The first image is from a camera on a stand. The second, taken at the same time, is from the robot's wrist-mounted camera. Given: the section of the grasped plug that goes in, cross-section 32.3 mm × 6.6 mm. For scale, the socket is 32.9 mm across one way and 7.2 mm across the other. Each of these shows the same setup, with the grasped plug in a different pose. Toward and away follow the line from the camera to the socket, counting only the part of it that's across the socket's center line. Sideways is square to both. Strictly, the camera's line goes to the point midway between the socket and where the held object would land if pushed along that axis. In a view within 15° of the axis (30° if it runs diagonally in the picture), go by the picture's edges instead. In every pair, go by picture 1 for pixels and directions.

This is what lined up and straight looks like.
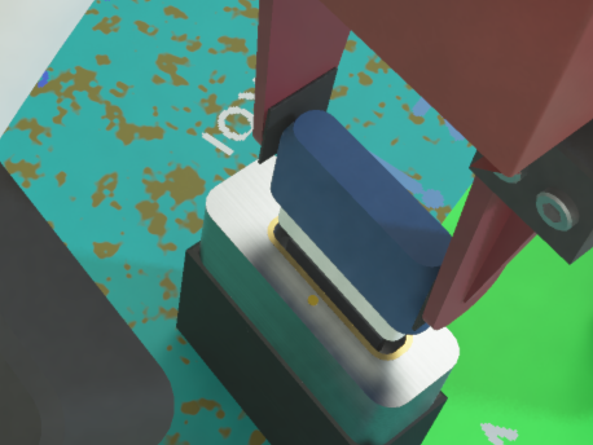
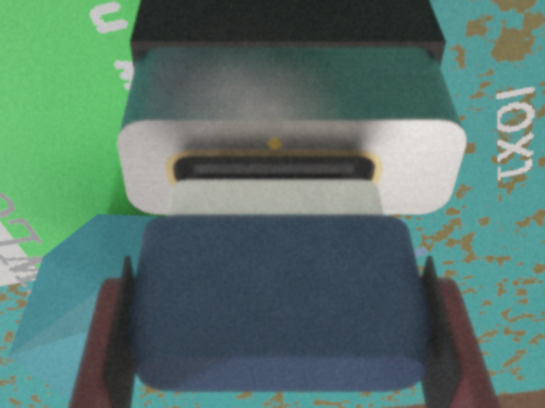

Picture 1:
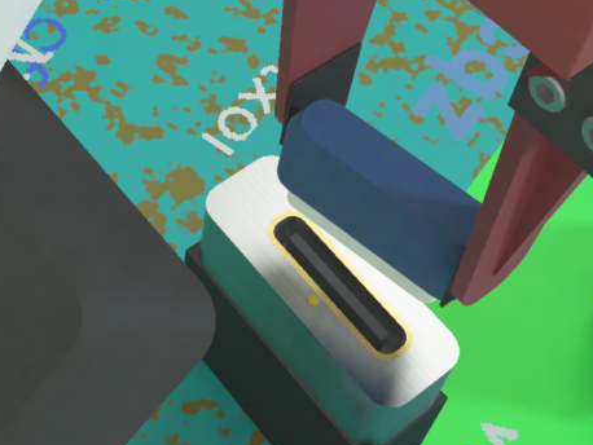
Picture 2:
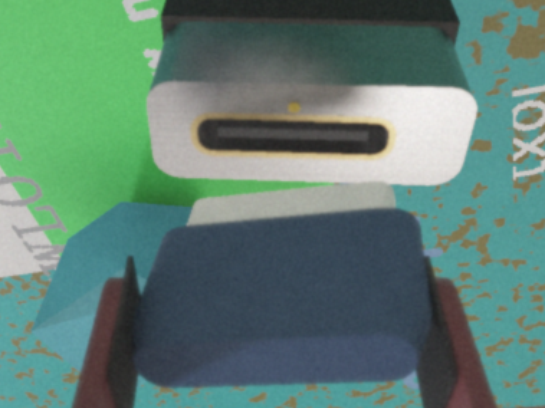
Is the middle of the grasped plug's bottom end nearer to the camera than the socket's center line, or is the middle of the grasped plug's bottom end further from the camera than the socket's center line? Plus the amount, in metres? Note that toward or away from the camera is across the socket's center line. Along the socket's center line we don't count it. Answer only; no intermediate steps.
0.0029 m further
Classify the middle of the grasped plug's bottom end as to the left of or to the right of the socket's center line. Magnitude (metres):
0.0018 m right
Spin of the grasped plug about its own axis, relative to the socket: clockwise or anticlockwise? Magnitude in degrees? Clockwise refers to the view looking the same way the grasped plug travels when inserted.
14° anticlockwise
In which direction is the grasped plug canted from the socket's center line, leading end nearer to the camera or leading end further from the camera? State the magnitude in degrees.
7° further
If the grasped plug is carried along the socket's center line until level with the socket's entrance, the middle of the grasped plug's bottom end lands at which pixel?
(351, 273)

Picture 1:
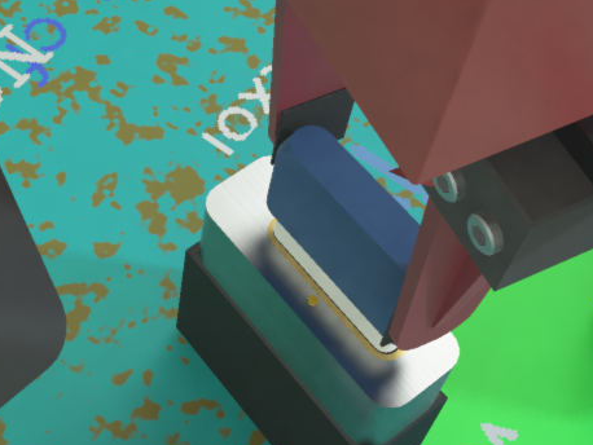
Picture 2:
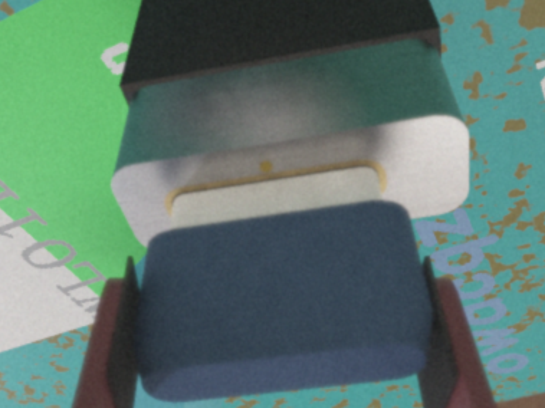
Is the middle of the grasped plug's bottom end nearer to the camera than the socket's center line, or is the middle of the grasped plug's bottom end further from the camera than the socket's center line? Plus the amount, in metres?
0.0001 m nearer
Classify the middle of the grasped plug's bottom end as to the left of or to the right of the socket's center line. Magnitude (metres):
0.0002 m left
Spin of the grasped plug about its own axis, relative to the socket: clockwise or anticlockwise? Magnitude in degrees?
0°
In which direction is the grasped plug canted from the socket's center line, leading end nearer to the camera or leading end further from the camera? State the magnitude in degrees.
0°
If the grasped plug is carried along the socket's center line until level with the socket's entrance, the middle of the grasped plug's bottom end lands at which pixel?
(337, 282)

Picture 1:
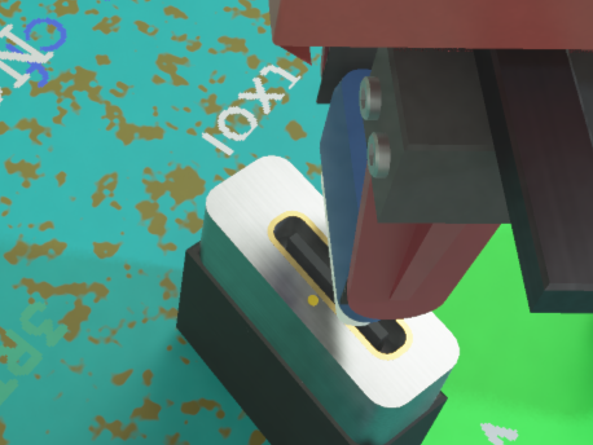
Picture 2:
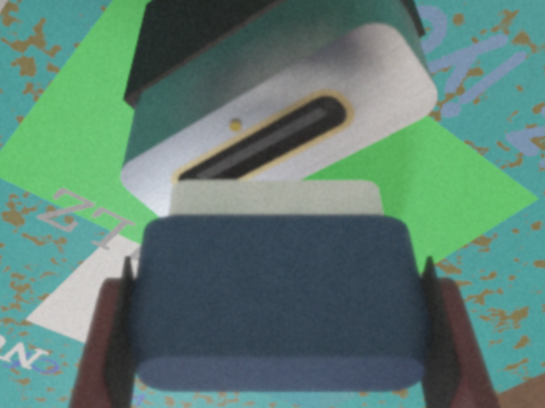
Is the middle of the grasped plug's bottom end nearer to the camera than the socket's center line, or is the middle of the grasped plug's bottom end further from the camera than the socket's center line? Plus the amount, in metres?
0.0023 m further
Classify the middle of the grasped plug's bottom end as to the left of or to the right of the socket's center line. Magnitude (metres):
0.0009 m left
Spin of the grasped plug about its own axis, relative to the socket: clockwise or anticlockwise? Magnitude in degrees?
36° clockwise
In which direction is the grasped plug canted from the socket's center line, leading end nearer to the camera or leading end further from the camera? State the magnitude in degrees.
0°
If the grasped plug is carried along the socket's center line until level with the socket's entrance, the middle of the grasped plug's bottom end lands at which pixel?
(337, 270)

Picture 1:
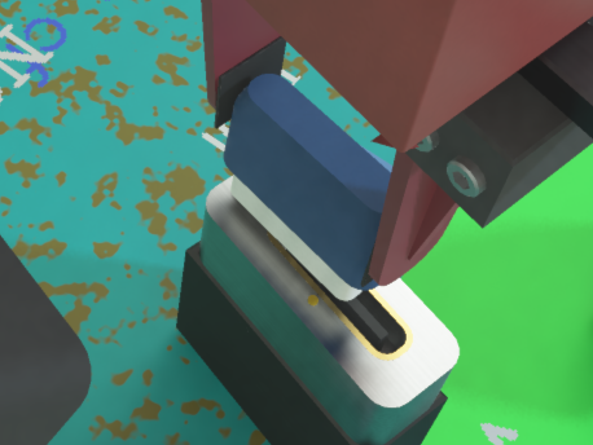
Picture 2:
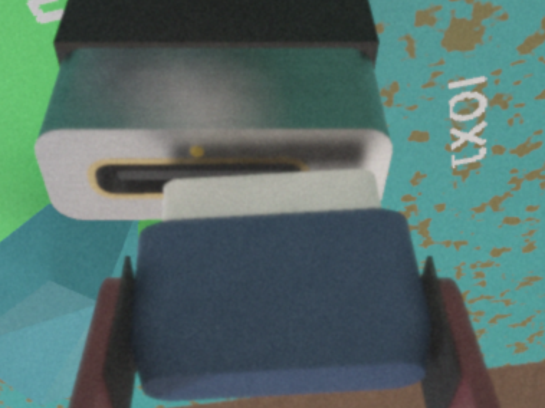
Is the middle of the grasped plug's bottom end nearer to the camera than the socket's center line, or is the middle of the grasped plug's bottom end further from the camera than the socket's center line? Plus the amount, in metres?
0.0047 m further
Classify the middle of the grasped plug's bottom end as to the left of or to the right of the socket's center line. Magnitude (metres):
0.0102 m left
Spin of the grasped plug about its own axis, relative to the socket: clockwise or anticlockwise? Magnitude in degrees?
3° anticlockwise
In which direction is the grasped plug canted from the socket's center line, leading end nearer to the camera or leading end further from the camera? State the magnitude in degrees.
5° nearer
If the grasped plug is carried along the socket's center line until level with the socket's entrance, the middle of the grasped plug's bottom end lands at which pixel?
(292, 244)
